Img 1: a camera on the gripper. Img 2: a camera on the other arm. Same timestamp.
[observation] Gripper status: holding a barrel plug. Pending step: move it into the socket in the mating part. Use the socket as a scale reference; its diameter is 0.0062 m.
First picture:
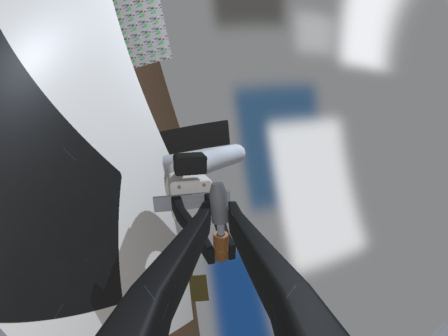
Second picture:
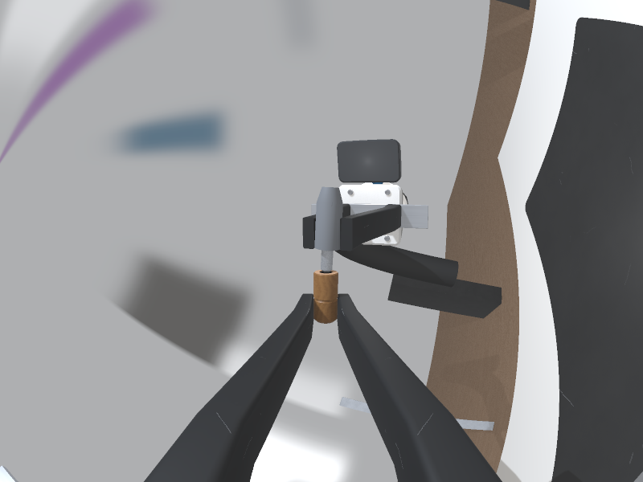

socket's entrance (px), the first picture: [220, 234]
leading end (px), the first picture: [221, 234]
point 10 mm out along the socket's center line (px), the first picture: [220, 222]
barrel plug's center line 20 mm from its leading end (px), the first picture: [219, 209]
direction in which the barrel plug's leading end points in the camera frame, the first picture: [0.06, 0.99, 0.15]
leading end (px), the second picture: [326, 270]
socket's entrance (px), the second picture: [326, 272]
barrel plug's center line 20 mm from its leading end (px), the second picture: [328, 228]
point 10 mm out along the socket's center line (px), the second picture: [326, 250]
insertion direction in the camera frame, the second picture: [-0.01, 1.00, 0.10]
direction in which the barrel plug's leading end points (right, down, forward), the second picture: [-0.05, 0.98, 0.18]
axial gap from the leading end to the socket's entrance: 0 mm
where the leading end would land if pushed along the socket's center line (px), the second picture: [326, 271]
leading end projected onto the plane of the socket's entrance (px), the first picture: [221, 235]

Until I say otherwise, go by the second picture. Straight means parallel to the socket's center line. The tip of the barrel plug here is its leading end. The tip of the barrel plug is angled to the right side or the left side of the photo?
It is angled to the left side.

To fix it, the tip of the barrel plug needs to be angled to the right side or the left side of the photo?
It needs to be angled to the right side.

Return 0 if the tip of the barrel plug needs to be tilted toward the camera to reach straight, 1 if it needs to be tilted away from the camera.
0

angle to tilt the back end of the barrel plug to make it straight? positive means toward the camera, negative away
-5°
